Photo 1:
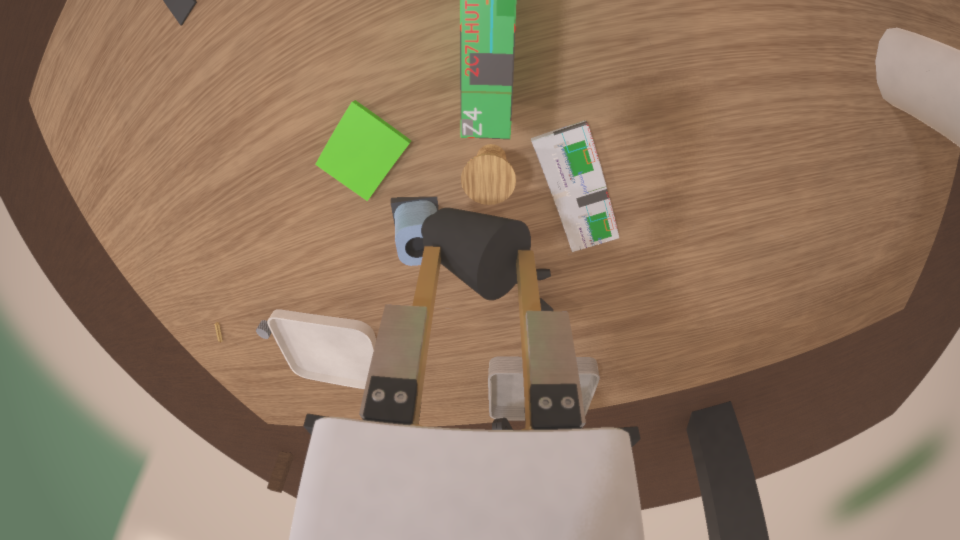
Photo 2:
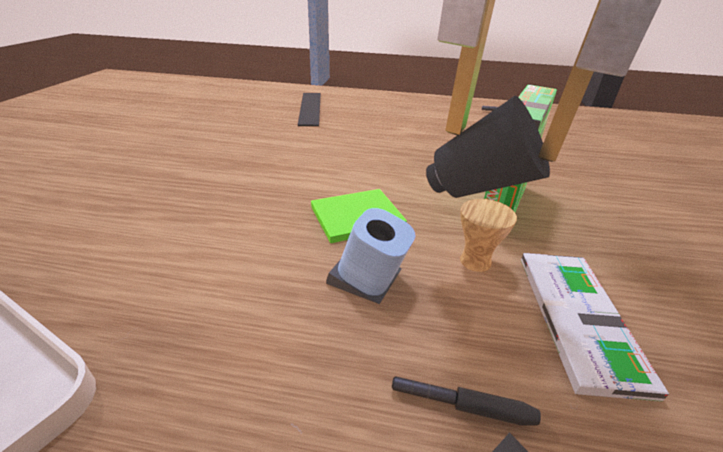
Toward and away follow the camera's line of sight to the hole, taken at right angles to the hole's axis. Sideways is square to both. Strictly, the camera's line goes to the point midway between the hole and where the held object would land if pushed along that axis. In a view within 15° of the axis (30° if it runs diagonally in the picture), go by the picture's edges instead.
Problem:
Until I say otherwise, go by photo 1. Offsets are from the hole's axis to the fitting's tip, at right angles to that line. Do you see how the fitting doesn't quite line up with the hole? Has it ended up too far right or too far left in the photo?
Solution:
It's ended up too far right.
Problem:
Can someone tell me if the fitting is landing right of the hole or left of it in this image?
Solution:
It's landing right of it.
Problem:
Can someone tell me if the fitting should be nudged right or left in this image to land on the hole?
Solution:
It should be nudged left.
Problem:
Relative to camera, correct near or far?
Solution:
Far
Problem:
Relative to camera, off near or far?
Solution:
Near
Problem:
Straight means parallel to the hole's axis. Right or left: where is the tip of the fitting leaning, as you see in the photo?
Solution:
left
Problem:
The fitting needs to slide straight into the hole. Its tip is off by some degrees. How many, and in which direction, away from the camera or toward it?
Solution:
2 degrees, away from the camera.
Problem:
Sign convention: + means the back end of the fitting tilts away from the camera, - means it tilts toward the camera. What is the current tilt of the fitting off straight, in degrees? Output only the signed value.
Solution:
-2
